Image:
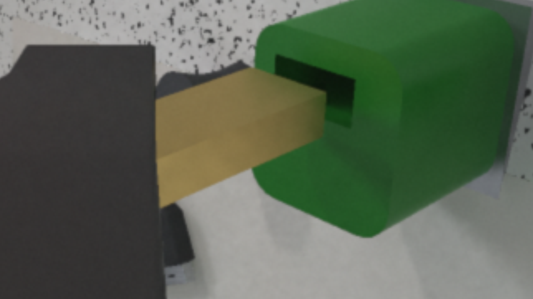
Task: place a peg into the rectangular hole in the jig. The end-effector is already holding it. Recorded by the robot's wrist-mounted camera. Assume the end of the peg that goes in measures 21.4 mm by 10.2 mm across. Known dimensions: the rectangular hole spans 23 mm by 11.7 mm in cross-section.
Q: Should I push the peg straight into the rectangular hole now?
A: Yes. It's lined up and straight, so guide it straight in.

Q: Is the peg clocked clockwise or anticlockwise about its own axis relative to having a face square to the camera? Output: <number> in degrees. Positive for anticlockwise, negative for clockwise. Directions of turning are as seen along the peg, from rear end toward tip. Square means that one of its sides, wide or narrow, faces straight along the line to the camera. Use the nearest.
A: -32

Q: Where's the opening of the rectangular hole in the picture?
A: [312, 90]

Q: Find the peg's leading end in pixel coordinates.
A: [286, 101]

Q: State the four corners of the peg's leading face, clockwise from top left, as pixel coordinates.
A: [251, 67], [326, 92], [322, 136], [249, 108]

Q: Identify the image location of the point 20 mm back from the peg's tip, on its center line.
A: [222, 125]

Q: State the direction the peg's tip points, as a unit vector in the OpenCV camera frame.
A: [0.73, -0.31, 0.61]

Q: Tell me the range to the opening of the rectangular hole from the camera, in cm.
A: 21.8 cm

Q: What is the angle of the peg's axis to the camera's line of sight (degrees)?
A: 44°

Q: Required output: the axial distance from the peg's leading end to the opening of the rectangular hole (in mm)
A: 8.7 mm

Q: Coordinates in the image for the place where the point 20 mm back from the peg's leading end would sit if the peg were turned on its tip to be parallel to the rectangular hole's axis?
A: [222, 125]

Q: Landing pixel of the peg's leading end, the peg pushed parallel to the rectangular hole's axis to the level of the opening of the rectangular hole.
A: [311, 91]

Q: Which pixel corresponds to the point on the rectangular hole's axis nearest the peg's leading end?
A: [286, 100]
